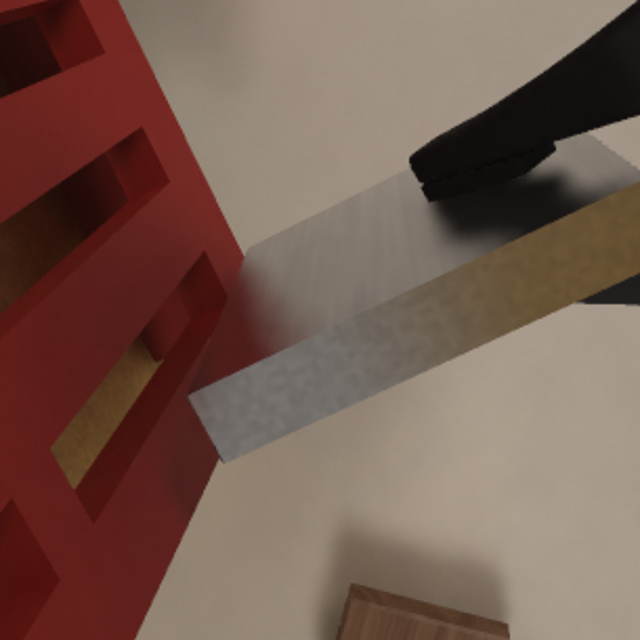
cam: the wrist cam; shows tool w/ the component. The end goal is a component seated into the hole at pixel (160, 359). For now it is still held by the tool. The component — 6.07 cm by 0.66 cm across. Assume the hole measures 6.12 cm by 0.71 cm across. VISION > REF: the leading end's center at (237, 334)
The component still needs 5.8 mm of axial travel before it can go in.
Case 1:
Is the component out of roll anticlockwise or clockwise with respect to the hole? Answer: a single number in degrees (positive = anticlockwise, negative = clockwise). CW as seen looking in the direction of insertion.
-1
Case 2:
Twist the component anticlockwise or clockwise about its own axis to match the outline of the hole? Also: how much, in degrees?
1° anticlockwise
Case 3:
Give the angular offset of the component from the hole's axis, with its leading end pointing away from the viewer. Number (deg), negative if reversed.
-5
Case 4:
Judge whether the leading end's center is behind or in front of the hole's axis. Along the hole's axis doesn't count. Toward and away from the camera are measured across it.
behind
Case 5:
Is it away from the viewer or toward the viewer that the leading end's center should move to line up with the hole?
toward
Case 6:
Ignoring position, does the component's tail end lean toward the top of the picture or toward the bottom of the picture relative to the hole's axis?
up
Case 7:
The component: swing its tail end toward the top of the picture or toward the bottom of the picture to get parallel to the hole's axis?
down
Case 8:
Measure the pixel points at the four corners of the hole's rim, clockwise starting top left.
(204, 250), (230, 302), (93, 525), (49, 448)
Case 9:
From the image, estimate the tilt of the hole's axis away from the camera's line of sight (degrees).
70
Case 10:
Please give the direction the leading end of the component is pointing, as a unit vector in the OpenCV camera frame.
[-0.89, 0.41, 0.19]
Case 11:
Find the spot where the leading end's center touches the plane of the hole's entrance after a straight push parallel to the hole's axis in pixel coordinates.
(188, 355)
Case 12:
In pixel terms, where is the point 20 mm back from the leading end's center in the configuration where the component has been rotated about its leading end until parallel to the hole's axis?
(412, 260)
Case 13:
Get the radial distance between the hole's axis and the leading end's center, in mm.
8.4
